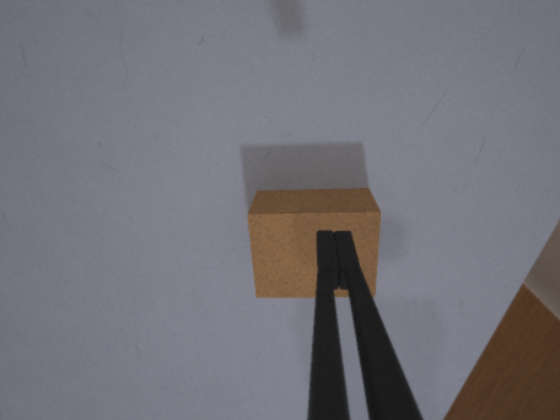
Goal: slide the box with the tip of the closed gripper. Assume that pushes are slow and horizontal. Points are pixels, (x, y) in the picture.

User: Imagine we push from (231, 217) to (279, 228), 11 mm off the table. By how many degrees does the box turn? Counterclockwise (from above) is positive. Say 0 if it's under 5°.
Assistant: 0
